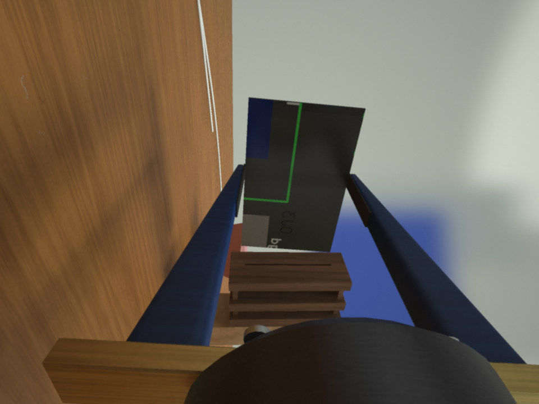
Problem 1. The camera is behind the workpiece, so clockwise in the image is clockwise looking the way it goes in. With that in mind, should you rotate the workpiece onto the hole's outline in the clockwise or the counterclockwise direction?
Rotate it in the counterclockwise direction.
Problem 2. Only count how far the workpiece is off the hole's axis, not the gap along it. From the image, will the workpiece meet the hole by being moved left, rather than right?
No
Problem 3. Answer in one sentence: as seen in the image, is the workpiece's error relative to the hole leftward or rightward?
Its error is leftward.
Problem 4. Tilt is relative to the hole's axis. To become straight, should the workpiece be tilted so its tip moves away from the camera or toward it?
It should be tilted so its tip moves away from the camera.
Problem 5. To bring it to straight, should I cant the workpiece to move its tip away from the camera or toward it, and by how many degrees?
Tip away from the camera, 3°
